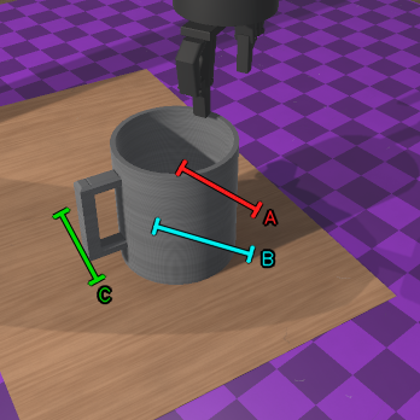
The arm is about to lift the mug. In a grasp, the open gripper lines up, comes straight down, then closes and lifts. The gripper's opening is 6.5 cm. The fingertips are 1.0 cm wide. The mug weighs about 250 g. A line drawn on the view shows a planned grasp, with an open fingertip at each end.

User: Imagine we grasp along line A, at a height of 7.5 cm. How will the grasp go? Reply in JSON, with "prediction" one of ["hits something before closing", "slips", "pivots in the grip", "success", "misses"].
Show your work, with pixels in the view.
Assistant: Open fingertips: (181, 167) and (256, 209)
Way in: clear.
The fingers overlap it by 1.8 cm from their tips.
Width at the pads: 0.3 cm
Once gripped, the pads press on it head-on.
Weight: about 250 g
Center of mass: (169, 204), 4.3 cm horizontally from the middle of where it's gripped
The pads can hold that.
Answer: {"prediction": "success"}
